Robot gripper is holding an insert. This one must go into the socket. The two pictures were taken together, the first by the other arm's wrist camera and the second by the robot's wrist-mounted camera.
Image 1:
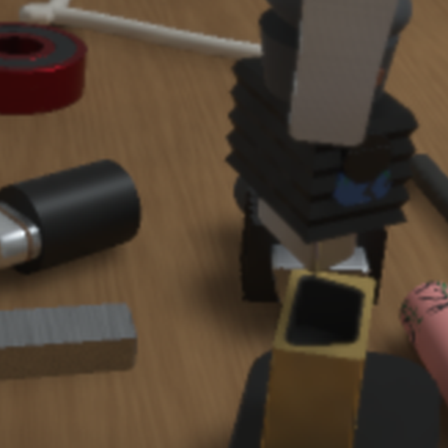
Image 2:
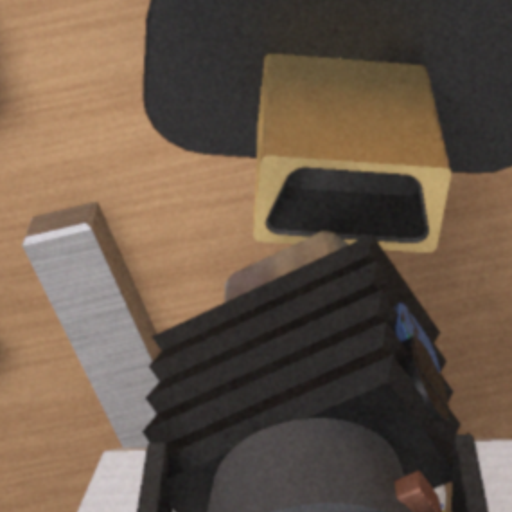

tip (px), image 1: [308, 240]
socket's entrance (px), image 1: [326, 311]
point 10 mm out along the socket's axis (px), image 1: [333, 260]
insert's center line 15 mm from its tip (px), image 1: [315, 165]
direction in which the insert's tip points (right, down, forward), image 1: [-0.12, 0.95, 0.30]
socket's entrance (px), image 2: [351, 205]
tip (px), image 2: [293, 275]
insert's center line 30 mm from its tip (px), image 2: [307, 478]
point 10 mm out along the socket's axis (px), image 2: [355, 255]
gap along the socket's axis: 9.1 mm
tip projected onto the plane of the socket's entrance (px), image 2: [293, 230]
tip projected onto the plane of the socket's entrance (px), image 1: [302, 285]
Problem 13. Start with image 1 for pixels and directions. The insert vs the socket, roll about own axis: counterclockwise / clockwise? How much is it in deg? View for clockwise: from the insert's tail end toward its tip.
counterclockwise, 35°
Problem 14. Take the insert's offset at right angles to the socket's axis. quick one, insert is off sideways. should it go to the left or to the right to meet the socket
to the right
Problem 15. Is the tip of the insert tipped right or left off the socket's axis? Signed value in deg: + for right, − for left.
1
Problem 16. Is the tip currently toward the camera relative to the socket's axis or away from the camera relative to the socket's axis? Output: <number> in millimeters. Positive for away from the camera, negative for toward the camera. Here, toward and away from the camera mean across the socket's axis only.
8.1
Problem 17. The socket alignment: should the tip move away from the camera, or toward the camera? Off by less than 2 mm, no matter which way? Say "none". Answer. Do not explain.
toward
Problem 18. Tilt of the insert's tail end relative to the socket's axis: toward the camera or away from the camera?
toward
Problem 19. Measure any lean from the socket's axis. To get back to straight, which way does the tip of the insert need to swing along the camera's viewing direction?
Toward the camera
